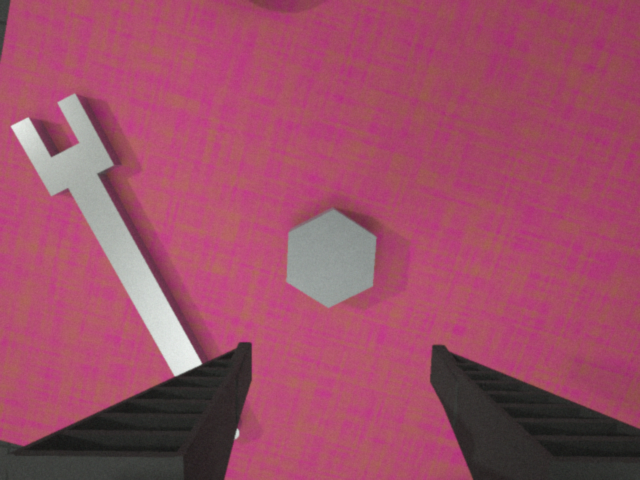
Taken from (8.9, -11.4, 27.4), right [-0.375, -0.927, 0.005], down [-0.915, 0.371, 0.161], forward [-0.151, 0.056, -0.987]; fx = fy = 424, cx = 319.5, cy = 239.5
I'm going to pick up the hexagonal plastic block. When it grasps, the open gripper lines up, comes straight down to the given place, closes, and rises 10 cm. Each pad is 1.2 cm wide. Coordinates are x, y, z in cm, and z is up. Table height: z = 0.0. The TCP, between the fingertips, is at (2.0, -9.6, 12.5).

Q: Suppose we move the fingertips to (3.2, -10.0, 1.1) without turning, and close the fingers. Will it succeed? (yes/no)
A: yes
